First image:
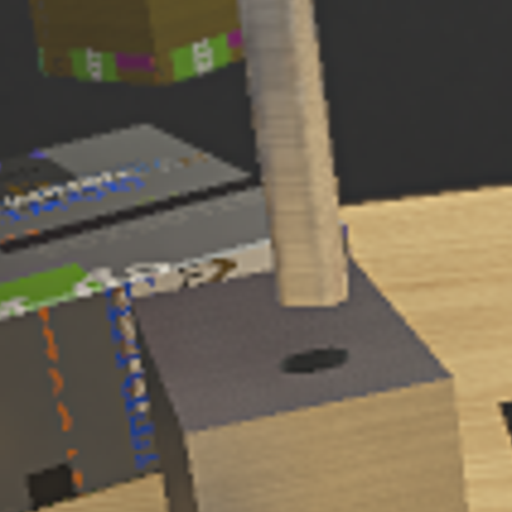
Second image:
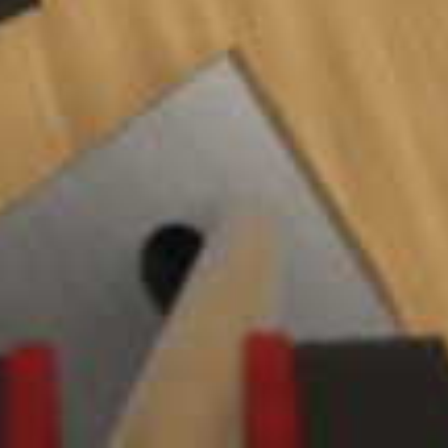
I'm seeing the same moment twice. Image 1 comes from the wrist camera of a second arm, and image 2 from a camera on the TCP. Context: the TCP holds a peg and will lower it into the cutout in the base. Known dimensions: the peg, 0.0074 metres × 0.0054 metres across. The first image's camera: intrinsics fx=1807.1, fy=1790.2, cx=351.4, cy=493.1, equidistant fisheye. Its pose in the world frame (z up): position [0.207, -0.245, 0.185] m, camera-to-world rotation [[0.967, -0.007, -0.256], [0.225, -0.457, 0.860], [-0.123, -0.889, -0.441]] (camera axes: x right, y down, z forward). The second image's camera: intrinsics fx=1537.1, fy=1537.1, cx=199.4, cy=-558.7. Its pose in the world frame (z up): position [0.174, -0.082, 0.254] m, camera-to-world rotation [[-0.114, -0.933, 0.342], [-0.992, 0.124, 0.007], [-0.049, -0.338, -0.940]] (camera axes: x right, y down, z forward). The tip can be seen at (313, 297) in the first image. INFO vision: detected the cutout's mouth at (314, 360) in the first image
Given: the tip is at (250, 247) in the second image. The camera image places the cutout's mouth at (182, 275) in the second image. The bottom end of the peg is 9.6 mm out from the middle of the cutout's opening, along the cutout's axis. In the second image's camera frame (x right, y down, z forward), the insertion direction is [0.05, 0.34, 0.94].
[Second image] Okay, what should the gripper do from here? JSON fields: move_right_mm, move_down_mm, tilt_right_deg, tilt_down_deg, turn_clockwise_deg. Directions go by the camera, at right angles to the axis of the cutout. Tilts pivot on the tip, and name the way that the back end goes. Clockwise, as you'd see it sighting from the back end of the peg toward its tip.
{"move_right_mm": -5.8, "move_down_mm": 3.5, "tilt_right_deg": 2, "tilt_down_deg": 0, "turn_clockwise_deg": -32}
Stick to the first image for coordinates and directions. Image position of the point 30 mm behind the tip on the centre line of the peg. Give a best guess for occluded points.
(276, 13)
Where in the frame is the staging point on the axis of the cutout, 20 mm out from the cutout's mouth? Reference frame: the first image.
(289, 186)
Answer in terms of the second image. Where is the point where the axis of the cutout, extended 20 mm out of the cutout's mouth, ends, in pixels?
(165, 324)
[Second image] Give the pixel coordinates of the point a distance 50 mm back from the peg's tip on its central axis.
(199, 417)
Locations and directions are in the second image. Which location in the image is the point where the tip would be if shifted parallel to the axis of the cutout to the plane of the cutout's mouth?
(252, 229)
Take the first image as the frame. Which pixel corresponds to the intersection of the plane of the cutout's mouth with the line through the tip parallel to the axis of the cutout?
(325, 382)
